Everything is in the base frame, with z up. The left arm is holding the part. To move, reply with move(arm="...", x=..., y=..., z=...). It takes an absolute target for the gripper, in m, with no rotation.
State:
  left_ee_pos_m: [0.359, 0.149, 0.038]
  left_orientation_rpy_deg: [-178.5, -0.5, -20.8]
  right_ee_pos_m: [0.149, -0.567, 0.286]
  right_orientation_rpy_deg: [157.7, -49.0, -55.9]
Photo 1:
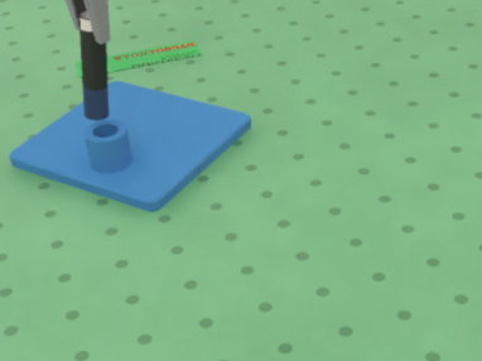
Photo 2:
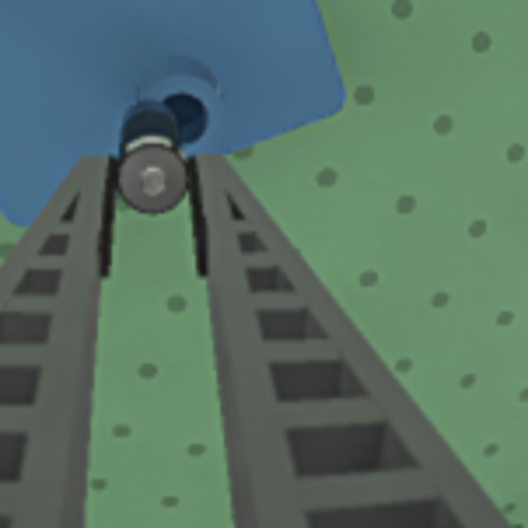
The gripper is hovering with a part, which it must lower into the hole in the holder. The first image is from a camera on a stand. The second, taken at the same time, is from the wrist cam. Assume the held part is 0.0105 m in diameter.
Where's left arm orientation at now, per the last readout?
[-178.5, -0.5, -20.8]
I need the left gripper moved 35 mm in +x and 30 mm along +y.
move(arm="left", x=0.394, y=0.179, z=0.038)
